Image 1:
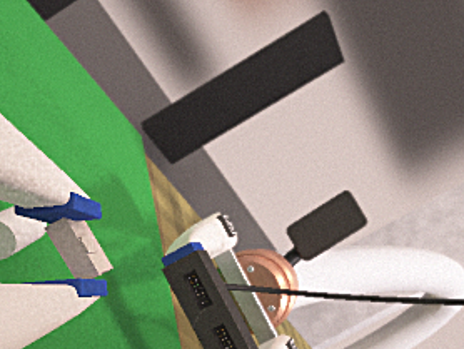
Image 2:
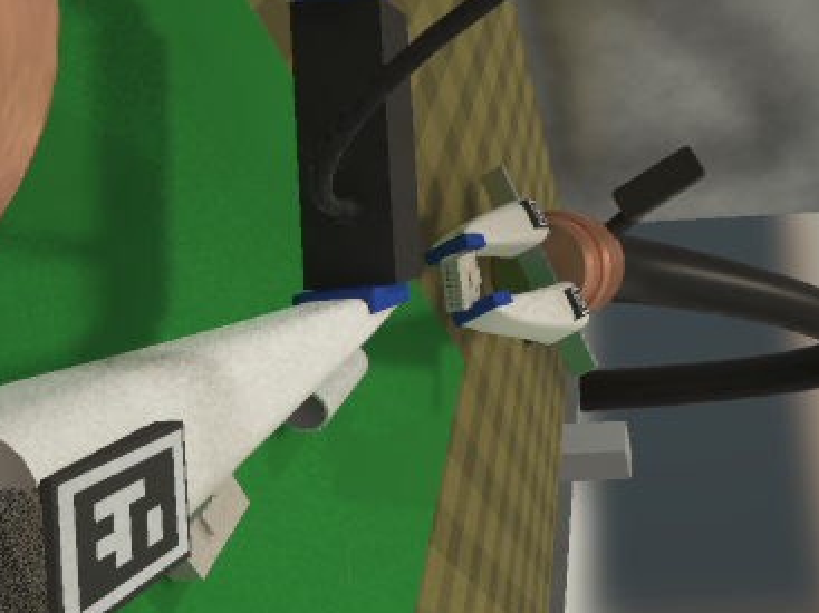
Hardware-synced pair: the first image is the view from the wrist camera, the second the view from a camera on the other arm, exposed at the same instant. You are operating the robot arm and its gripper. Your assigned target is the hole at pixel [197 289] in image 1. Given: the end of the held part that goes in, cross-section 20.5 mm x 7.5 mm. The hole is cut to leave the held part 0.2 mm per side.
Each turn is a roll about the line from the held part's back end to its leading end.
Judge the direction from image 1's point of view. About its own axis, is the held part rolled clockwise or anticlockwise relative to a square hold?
Anticlockwise
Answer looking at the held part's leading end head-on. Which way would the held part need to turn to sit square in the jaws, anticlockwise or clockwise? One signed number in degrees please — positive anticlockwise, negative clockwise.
+23
